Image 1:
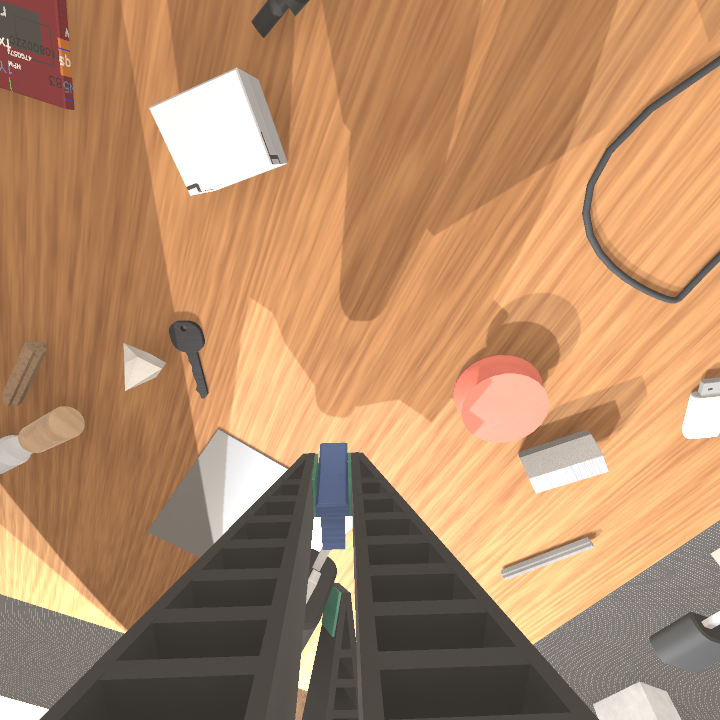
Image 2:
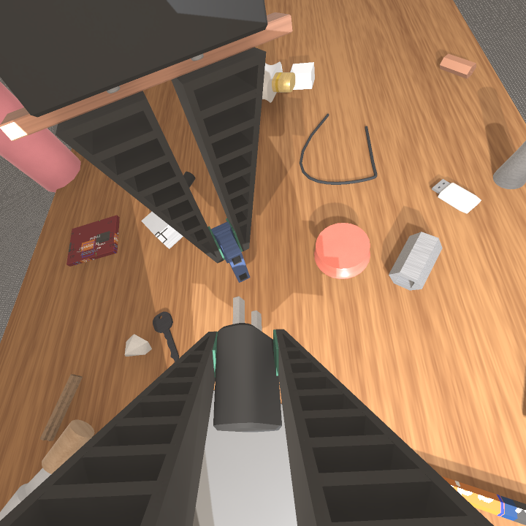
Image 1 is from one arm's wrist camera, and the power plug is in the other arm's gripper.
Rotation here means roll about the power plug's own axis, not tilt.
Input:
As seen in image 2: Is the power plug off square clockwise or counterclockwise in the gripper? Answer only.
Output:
Counterclockwise
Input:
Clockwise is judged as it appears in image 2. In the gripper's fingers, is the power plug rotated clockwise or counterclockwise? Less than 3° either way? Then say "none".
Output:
Counterclockwise
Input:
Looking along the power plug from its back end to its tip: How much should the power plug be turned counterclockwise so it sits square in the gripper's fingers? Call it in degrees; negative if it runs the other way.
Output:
-26
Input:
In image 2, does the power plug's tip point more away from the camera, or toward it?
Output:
Away
